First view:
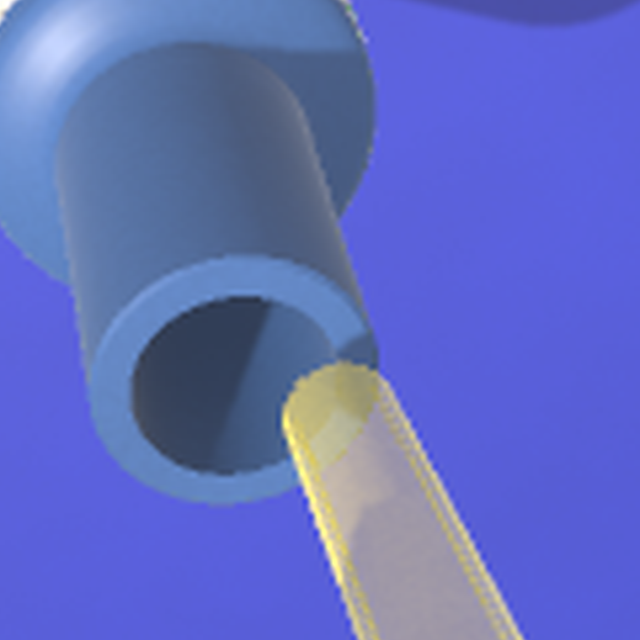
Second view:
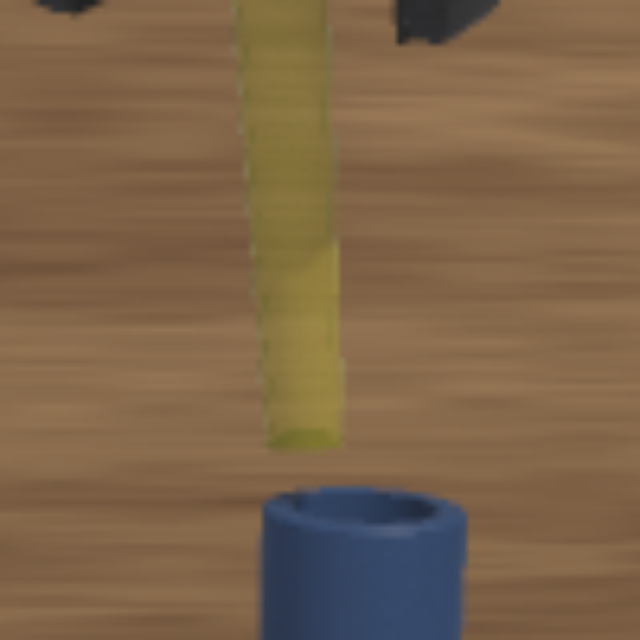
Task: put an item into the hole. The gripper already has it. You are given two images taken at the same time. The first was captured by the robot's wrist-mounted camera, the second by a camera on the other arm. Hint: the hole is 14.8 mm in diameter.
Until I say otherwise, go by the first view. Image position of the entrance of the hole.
(235, 388)
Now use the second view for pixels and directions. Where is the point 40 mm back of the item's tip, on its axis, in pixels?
(283, 42)
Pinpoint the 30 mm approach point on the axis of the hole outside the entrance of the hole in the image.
(375, 207)
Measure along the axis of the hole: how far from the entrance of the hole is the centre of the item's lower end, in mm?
5.9 mm
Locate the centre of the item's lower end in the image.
(304, 443)
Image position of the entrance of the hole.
(364, 507)
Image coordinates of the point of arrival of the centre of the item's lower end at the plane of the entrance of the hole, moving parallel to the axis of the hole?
(302, 501)
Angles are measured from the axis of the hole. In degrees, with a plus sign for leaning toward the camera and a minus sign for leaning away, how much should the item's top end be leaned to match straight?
-2°
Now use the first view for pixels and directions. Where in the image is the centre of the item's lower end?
(338, 413)
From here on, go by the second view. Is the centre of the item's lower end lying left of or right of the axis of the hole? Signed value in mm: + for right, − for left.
-6.2
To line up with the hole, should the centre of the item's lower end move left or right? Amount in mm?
right, 6.2 mm
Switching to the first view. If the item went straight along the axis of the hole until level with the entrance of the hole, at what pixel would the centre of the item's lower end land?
(325, 366)
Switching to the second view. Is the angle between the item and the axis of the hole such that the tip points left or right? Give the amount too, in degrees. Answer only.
right, 4 degrees
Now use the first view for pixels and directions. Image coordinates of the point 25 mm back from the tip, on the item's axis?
(427, 617)
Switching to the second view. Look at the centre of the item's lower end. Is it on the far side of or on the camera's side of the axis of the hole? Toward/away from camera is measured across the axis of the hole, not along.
far side
